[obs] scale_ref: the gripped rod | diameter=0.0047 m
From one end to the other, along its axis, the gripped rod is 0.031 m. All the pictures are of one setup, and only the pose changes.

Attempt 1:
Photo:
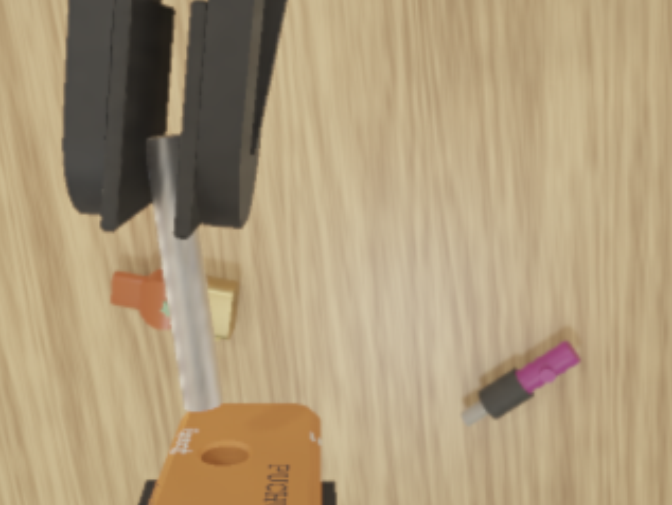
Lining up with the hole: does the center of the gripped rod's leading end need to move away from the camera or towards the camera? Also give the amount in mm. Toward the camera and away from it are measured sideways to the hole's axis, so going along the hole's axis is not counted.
Away, 1 mm

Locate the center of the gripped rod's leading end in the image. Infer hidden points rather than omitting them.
(204, 403)

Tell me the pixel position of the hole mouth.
(225, 452)

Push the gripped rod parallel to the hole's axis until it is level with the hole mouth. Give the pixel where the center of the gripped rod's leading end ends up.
(204, 456)

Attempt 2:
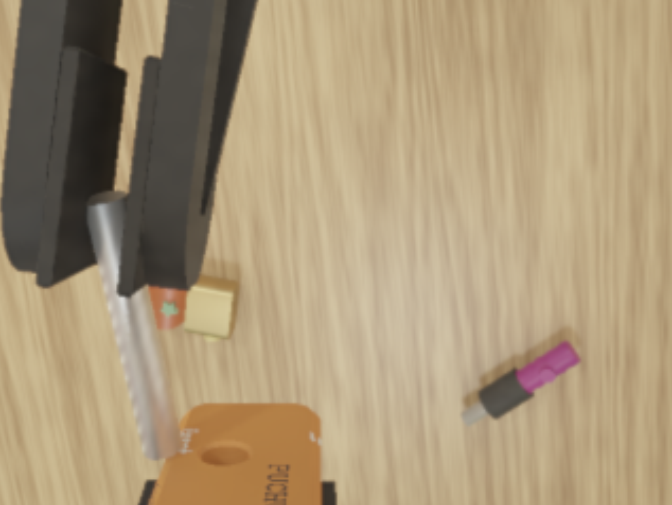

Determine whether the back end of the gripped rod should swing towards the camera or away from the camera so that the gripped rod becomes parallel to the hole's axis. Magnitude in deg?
Away, 8°

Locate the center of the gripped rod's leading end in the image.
(163, 447)

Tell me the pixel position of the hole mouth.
(225, 452)

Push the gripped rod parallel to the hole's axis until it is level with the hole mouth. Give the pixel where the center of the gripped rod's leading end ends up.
(163, 453)

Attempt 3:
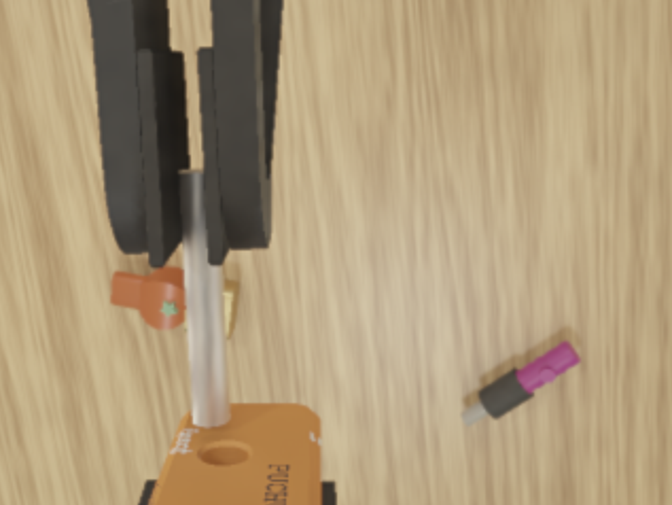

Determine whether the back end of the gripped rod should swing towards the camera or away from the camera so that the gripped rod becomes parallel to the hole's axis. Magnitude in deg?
0°

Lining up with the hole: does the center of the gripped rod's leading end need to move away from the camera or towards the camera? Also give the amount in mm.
Towards, 7 mm

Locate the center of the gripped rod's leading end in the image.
(211, 419)

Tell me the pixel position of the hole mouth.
(225, 452)

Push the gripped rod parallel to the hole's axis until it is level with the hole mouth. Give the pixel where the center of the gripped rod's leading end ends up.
(211, 429)

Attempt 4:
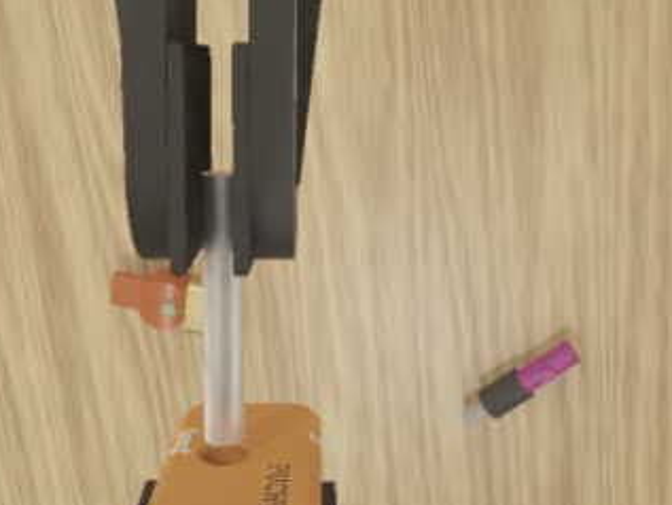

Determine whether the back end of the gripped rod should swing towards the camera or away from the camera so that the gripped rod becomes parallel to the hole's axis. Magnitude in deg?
0°

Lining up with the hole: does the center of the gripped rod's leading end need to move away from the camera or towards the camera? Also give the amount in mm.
0 mm

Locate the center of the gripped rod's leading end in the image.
(224, 437)

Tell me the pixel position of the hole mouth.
(225, 452)

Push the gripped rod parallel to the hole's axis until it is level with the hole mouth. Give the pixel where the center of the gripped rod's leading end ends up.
(225, 452)

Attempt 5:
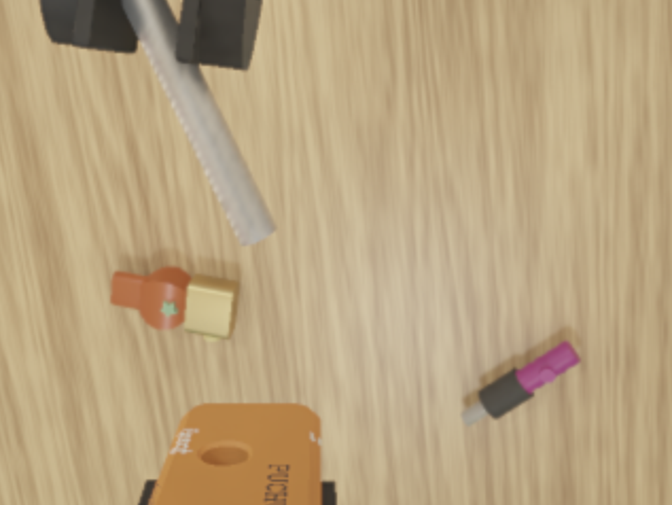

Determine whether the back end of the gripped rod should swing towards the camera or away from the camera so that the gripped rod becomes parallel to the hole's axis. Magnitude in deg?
Away, 1°

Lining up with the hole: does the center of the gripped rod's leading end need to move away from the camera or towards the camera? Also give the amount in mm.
0 mm

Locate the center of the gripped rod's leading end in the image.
(259, 236)

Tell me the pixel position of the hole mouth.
(225, 452)

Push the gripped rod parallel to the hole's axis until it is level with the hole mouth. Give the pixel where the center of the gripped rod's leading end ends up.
(260, 453)
